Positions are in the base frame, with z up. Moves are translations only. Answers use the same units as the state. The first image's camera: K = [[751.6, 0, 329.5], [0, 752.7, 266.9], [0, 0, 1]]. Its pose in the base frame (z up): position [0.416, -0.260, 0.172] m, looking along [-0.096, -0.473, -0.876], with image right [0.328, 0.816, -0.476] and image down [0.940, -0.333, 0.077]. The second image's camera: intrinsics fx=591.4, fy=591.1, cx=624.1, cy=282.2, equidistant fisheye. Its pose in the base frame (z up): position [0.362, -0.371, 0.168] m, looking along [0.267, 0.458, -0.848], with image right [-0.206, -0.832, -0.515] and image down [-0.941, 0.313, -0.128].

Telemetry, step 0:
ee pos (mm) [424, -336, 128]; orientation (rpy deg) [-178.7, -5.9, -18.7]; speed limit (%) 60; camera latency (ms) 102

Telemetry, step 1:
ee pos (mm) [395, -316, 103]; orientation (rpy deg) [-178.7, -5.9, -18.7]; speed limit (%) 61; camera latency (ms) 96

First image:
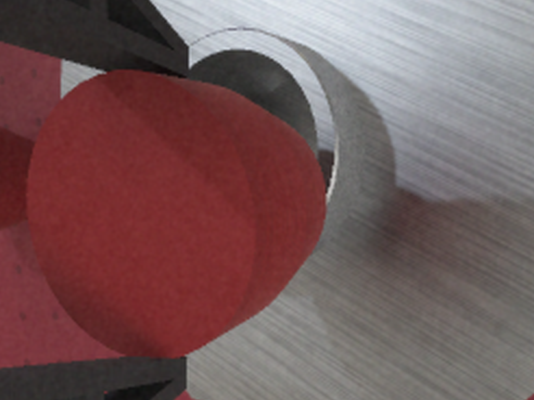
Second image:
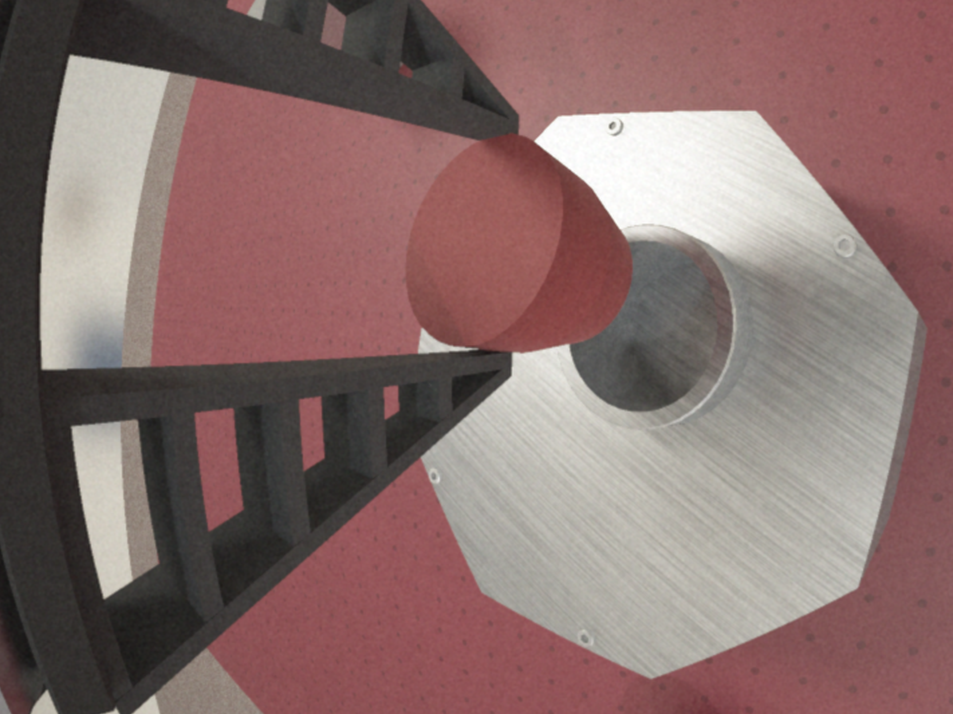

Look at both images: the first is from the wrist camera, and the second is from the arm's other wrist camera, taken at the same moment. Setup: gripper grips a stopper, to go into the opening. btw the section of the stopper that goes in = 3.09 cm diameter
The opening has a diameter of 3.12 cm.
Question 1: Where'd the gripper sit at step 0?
[424, -336, 128]
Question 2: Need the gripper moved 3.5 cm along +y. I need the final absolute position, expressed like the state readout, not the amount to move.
[395, -281, 103]
